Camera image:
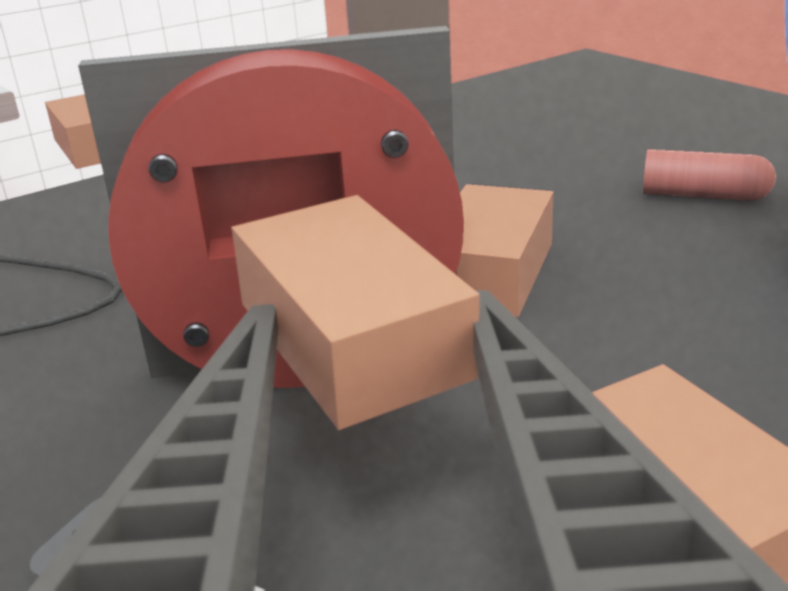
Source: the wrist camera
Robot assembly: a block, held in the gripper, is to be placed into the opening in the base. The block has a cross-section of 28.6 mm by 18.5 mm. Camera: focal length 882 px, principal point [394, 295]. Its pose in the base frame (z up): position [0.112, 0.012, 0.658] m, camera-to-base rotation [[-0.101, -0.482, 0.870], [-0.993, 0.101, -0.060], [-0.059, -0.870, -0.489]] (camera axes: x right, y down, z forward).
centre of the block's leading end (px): [300, 249]
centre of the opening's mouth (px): [273, 206]
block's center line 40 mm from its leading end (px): [387, 339]
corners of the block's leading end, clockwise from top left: [231, 227], [357, 195], [361, 269], [242, 303]
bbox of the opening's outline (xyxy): [191, 151, 349, 259]
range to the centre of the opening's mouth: 20.3 cm
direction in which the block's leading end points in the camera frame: [-0.48, -0.45, 0.76]
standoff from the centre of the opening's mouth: 1.47 cm
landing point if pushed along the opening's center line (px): [297, 221]
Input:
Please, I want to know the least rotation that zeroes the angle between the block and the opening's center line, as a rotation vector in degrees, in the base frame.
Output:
[0, 3, -20]
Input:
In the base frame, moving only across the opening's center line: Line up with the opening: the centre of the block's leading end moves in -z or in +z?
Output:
+z
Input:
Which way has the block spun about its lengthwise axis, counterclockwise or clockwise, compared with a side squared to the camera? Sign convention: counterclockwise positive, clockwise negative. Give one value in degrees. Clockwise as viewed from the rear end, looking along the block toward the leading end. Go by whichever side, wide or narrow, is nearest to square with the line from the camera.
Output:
-33.4
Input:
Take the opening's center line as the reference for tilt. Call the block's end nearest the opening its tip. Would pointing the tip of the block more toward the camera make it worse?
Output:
Yes
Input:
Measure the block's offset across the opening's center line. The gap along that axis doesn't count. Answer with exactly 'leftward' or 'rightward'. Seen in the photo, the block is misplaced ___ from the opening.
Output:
rightward
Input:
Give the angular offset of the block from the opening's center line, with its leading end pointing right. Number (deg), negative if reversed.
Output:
-20.4
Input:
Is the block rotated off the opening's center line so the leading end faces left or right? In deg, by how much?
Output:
left, 20.4°
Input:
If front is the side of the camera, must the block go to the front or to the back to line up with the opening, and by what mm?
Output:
To the front, 4.1 mm.
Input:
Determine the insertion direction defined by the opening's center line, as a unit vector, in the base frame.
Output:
[1.00, 0.04, 0.00]
